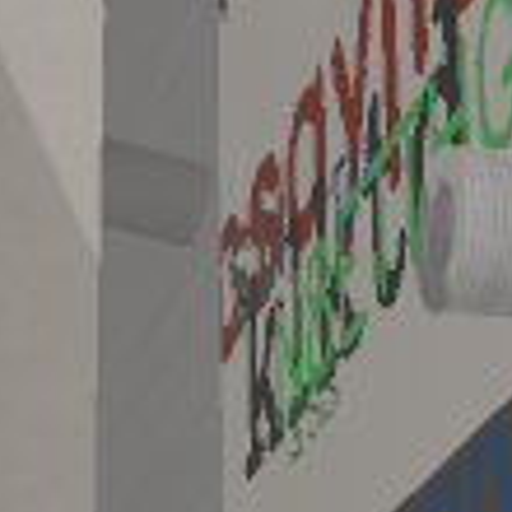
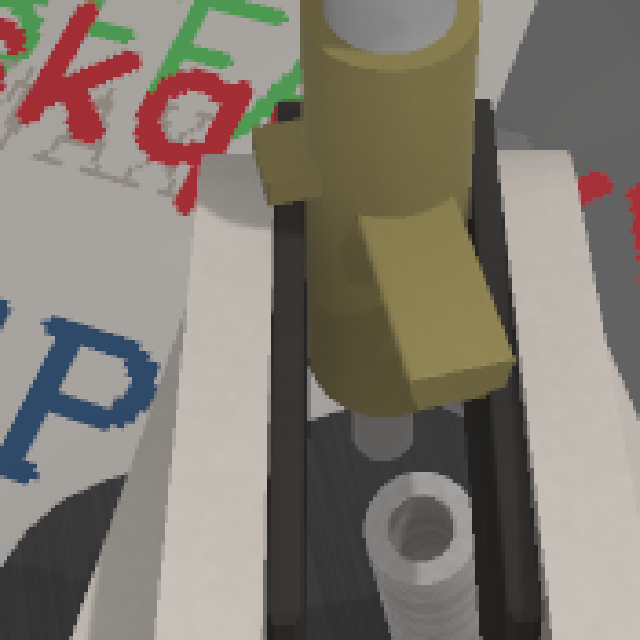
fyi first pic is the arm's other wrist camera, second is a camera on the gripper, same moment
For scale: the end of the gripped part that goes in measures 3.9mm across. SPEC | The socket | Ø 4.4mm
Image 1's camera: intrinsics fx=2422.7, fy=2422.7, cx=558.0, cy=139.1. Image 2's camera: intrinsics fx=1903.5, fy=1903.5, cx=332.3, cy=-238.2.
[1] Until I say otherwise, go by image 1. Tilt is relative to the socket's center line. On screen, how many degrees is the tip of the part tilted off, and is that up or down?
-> 11°, down
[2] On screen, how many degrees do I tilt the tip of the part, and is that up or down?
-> 11°, up
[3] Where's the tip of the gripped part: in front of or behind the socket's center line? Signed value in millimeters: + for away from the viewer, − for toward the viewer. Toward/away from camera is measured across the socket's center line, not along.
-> 2.1
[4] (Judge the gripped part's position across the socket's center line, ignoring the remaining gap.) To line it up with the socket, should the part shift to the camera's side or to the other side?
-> the camera's side
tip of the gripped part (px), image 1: (199,207)
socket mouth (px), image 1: (439,228)
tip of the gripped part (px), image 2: (382,435)
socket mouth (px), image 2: (420,527)
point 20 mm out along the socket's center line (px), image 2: (389,389)
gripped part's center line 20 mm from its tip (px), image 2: (386,227)
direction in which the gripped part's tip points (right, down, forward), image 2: [0.01, 0.80, 0.60]
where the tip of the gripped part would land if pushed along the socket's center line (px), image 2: (399,504)
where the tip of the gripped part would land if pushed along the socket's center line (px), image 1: (425,223)
